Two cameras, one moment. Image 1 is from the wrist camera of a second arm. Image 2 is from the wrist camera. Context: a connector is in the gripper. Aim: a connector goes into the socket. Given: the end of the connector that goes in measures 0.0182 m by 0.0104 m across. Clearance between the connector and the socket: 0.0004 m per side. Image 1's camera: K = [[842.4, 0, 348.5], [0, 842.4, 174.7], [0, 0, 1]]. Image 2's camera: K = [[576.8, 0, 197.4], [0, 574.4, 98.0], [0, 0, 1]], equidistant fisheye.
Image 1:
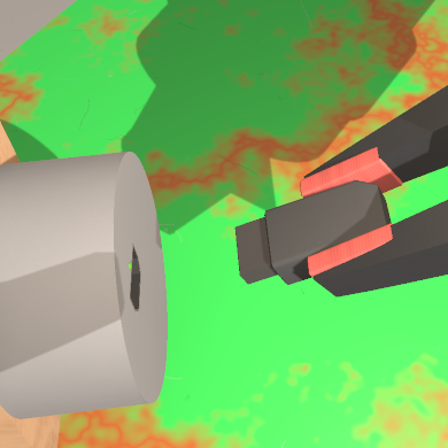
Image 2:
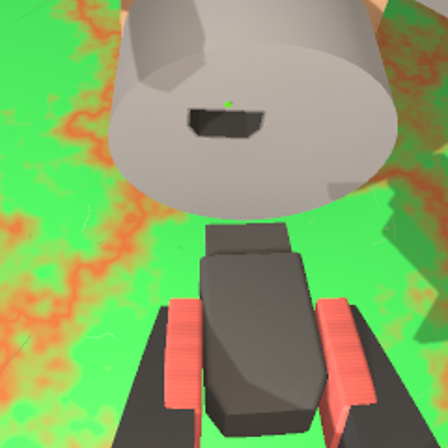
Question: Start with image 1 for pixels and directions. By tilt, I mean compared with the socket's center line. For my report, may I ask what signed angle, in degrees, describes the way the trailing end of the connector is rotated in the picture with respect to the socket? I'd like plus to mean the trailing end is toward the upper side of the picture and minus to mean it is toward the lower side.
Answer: +11°
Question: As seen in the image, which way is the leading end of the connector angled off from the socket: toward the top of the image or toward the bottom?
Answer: bottom
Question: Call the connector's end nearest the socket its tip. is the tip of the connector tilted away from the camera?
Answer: yes
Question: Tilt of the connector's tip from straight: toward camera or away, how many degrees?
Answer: Away, 14°
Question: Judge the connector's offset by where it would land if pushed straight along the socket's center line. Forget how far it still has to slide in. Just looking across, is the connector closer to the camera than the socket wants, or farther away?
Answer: farther away
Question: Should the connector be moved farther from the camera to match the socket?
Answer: No
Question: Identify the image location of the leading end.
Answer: (243,258)
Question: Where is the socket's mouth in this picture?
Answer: (135,281)
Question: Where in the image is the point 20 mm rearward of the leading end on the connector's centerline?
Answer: (302,239)
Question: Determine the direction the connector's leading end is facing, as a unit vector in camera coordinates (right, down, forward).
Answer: [-0.94, 0.32, 0.16]
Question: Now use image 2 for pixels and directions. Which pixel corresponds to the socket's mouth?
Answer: (224,124)
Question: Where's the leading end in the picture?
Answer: (244,238)
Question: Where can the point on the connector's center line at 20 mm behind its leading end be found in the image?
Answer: (253,306)
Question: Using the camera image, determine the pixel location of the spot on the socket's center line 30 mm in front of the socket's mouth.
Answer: (227,223)
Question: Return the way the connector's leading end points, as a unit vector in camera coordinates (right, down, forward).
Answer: [-0.04, -0.52, 0.85]
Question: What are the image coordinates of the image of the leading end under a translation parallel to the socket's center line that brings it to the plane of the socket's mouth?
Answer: (239,125)
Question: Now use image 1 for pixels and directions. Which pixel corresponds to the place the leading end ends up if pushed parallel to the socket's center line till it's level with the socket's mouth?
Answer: (136,270)
